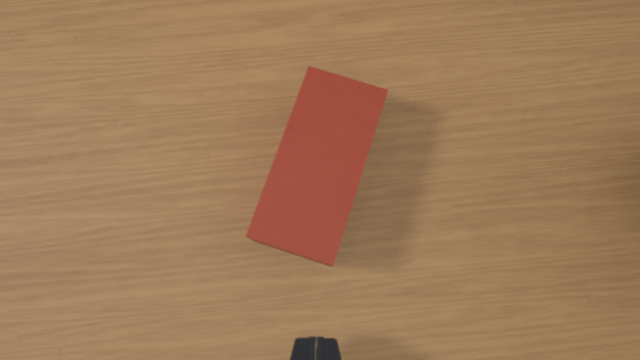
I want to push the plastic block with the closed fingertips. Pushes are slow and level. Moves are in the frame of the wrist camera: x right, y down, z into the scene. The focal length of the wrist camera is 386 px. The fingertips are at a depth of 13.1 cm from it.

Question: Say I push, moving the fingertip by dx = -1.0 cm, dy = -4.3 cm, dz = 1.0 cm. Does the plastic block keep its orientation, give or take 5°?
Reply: No

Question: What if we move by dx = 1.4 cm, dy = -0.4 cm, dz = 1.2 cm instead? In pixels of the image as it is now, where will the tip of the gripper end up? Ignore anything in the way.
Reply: (355, 321)
